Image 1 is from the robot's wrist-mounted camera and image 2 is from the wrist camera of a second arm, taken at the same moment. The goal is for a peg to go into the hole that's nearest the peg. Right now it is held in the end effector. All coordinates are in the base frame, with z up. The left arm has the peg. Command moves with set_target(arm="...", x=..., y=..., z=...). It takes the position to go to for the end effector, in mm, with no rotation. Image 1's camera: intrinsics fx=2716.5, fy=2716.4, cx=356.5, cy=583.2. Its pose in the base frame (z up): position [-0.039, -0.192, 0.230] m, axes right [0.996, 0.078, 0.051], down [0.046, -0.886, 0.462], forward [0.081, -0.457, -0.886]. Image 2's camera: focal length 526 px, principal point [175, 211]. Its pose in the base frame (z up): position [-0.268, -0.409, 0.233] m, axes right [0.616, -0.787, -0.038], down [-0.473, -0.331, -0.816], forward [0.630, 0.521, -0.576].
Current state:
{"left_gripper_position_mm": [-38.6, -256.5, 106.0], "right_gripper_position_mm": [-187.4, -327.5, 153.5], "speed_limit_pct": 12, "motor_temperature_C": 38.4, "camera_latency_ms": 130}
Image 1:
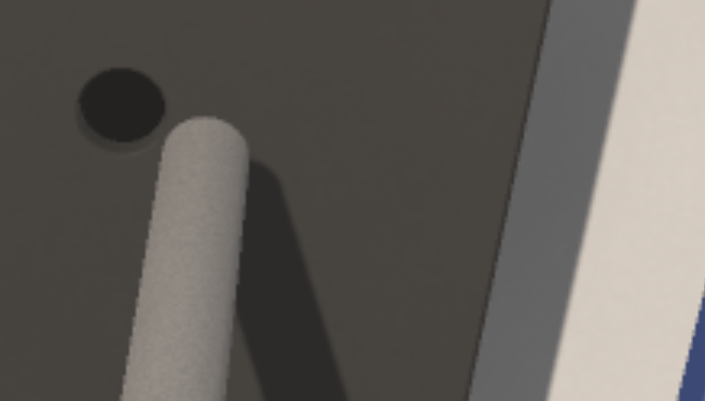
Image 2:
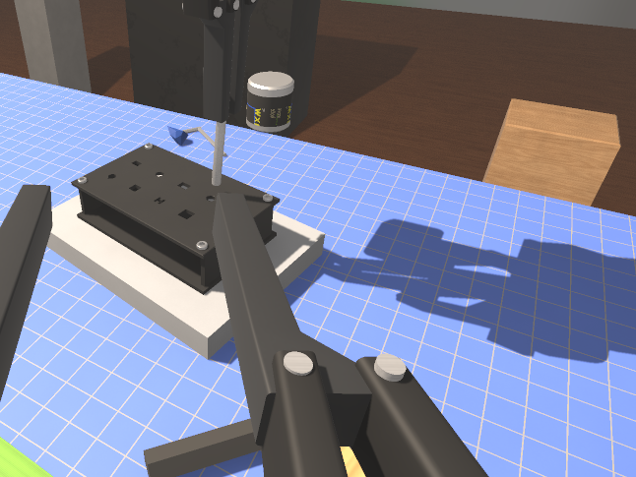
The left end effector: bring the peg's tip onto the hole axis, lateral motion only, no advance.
set_target(arm="left", x=-44.4, y=-256.5, z=106.0)
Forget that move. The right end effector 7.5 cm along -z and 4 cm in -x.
set_target(arm="right", x=-227.4, y=-327.5, z=78.5)
